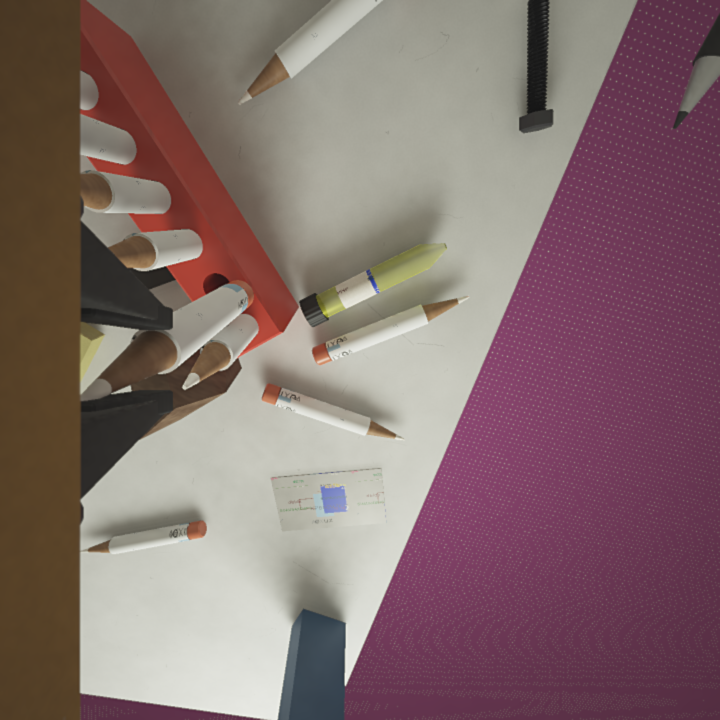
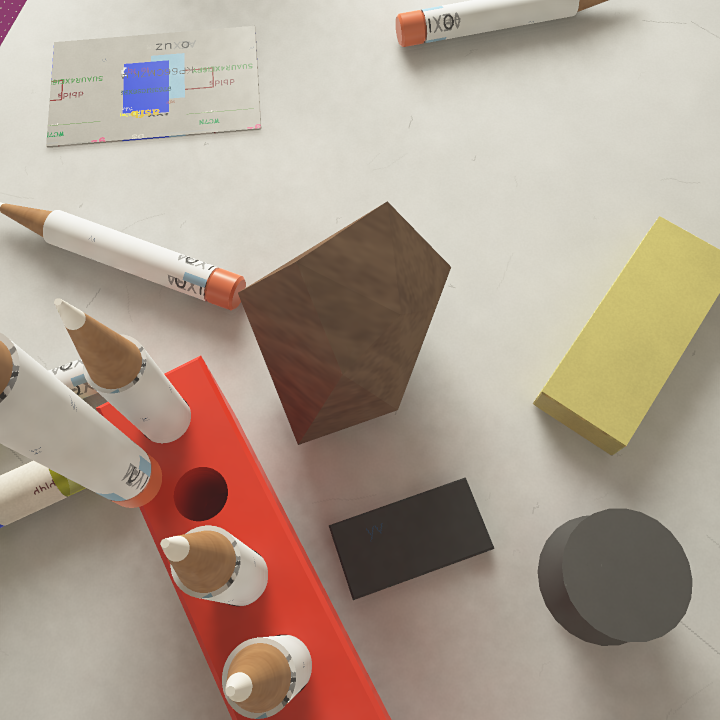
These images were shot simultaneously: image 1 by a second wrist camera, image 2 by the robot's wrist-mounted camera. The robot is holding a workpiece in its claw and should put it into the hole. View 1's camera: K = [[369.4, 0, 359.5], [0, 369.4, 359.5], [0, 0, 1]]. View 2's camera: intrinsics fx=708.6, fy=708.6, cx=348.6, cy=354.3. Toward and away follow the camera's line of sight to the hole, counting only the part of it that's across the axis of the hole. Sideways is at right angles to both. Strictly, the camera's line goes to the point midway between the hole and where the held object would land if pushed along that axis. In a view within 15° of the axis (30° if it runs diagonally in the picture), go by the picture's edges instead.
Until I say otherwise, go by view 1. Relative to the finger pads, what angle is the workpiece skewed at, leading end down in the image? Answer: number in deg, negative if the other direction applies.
-21
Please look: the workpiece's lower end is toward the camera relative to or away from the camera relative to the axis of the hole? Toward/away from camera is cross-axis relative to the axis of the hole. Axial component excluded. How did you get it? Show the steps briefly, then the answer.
View 1: leading end at (239, 294), hole at (217, 287)
View 2: leading end at (135, 480), hole at (200, 493)
Let g be the gap along the axis, d the offset away from view 1's camera, and s the offset downward in view 1
s ≈ 7.5 mm
In view 1 it looks -6.9 mm out along the axis: 0.38 g + 0.92 d - 0.05 s = -6.9
In view 2 it looks 13.5 mm out along the axis: 0.27 g - 0.37 d + 0.89 s = 13.5
Solving: g = 9.9 mm, d = -11.2 mm
=> Toward
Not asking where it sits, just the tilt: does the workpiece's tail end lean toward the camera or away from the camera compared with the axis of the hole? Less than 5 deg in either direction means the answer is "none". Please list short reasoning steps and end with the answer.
If it were straight, the workpiece would be seen about 20° from end-on
It's seen about 20° from end-on
Its tail end leans 20 - 20 = 0°
=> none
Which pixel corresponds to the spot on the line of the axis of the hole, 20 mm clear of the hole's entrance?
(201, 295)
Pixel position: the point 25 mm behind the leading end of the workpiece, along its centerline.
(221, 306)
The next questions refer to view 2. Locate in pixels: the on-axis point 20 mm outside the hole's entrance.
(181, 477)
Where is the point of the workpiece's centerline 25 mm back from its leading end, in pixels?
(99, 456)
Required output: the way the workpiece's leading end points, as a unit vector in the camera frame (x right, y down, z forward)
[0.01, 0.36, 0.93]
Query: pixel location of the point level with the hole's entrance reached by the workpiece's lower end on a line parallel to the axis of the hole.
(147, 488)
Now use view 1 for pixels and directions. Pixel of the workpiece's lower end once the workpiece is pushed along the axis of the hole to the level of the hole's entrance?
(245, 290)
